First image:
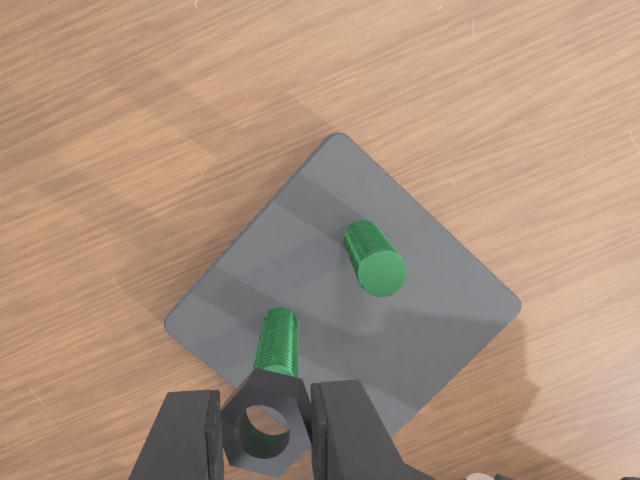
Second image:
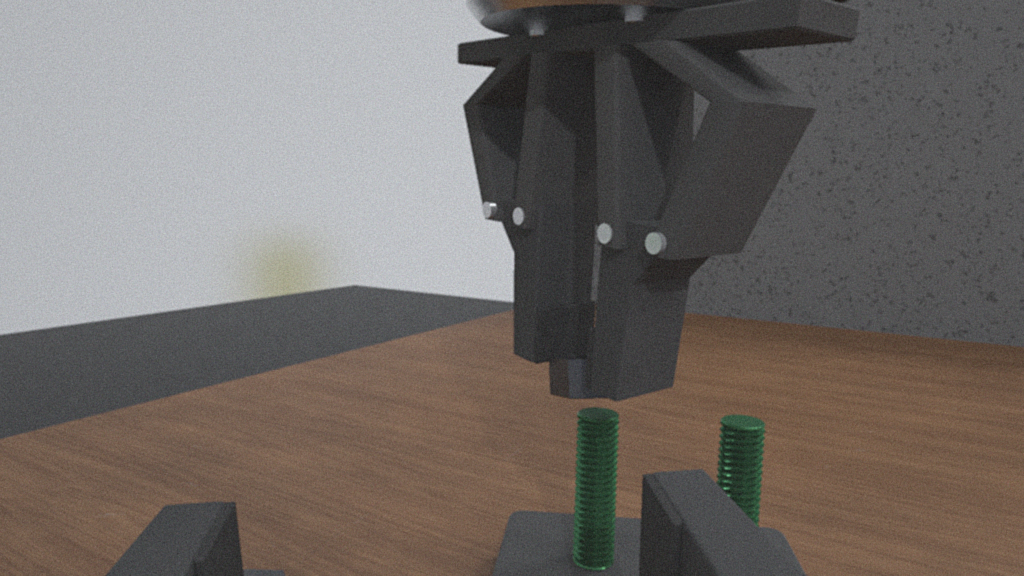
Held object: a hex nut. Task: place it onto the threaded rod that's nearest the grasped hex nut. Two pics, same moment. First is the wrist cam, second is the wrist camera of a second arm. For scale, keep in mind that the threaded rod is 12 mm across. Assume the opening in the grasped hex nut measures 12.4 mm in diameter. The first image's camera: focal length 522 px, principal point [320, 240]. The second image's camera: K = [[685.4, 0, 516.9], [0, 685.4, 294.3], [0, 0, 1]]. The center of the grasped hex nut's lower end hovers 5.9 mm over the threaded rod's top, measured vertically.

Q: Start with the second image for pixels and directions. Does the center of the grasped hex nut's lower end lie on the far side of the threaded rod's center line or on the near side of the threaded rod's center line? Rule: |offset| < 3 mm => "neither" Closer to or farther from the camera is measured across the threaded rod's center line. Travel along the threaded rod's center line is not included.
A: neither
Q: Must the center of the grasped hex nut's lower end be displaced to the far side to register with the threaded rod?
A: Yes
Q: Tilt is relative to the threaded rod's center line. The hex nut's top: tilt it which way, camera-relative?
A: Toward the camera.
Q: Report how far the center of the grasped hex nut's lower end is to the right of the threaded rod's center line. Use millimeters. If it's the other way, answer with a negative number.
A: -2.2
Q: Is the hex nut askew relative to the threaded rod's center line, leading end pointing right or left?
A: Right
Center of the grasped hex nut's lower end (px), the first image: [271, 410]
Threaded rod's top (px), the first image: [273, 386]
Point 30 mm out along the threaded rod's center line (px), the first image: [264, 462]
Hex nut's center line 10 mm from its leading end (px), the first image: [261, 431]
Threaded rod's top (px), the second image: [598, 413]
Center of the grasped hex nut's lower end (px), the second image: [590, 394]
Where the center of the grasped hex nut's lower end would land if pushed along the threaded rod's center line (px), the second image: [590, 414]
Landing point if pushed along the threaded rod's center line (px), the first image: [273, 397]
